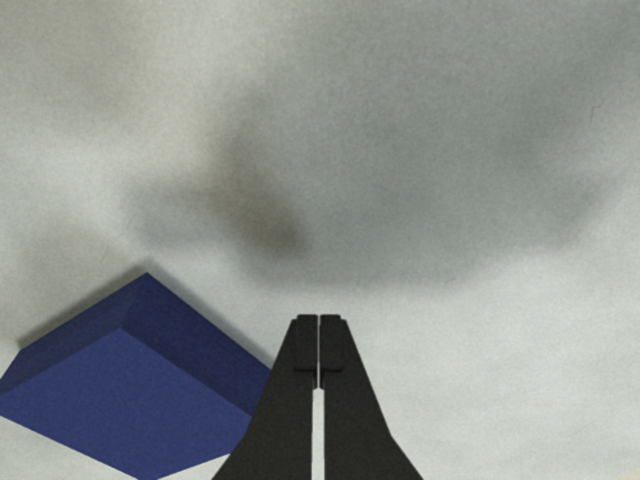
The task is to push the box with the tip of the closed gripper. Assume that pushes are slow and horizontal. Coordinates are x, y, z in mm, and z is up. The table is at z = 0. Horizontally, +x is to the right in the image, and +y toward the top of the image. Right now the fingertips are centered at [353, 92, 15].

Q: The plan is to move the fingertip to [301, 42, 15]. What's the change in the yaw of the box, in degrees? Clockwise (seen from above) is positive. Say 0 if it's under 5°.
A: 22
